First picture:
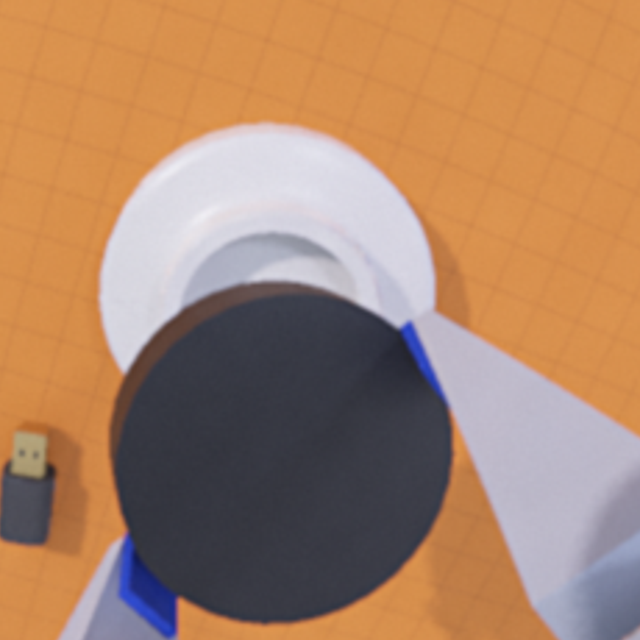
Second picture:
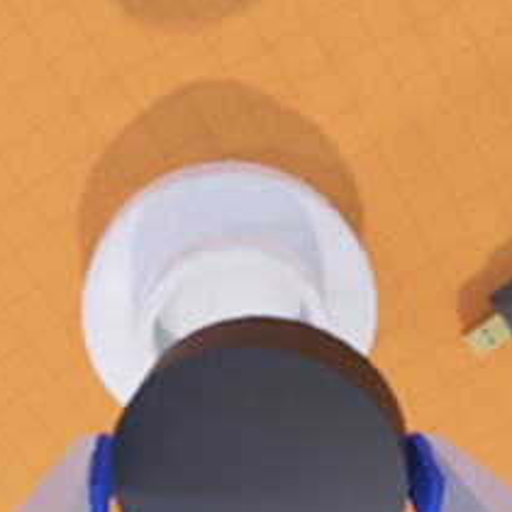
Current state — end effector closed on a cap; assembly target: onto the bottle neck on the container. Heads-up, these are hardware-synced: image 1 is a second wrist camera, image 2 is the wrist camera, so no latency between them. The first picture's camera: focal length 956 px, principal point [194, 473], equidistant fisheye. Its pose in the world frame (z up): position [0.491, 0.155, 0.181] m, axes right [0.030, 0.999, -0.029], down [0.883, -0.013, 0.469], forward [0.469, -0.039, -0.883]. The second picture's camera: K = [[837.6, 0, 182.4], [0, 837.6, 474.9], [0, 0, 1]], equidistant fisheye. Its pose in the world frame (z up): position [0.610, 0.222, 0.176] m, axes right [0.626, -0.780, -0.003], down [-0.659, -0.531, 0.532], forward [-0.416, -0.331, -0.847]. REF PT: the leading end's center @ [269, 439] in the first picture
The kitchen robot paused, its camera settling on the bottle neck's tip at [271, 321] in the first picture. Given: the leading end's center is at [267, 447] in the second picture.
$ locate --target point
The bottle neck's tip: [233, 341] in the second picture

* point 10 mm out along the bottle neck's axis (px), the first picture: [274, 338]
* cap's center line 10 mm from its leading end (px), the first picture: [284, 459]
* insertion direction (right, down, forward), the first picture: [0.03, -0.47, 0.88]
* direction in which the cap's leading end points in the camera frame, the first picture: [-0.16, -0.33, 0.93]
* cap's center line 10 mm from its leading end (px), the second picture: [258, 474]
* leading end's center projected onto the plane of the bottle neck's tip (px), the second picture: [249, 340]
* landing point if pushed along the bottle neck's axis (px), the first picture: [259, 333]
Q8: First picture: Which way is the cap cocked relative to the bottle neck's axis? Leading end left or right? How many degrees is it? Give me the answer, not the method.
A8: left, 12°
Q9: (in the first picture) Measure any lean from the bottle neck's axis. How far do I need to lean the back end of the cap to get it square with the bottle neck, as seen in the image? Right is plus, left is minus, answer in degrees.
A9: -12°
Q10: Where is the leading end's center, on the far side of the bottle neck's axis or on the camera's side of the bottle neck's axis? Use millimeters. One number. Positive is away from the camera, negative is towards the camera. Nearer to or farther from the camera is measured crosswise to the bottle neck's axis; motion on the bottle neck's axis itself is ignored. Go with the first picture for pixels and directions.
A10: 2.4
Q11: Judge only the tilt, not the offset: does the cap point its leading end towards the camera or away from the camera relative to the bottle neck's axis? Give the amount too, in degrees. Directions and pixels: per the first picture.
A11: away, 7°
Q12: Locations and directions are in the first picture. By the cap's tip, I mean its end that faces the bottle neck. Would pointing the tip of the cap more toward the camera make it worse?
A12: No
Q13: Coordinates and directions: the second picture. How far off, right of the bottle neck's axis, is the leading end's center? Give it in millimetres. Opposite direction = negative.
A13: 3.7
